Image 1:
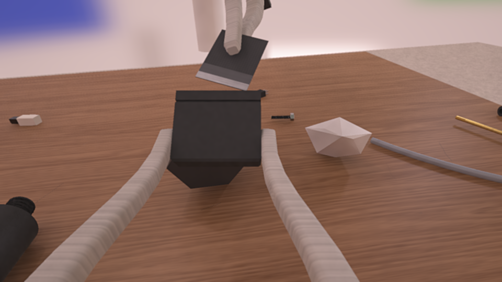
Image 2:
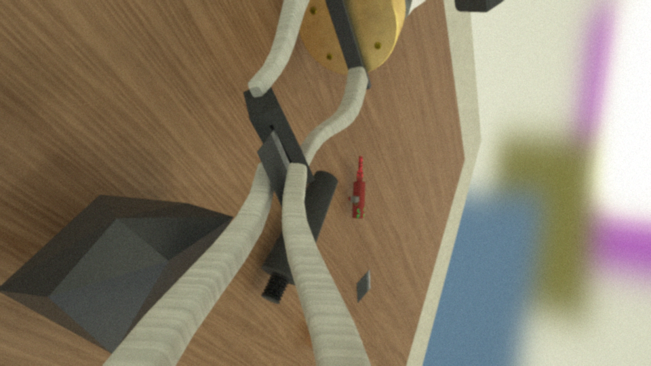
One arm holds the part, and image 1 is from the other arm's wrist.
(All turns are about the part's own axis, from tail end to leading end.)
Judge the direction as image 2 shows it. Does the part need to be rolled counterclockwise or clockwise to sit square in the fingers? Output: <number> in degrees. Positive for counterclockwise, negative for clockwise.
-23
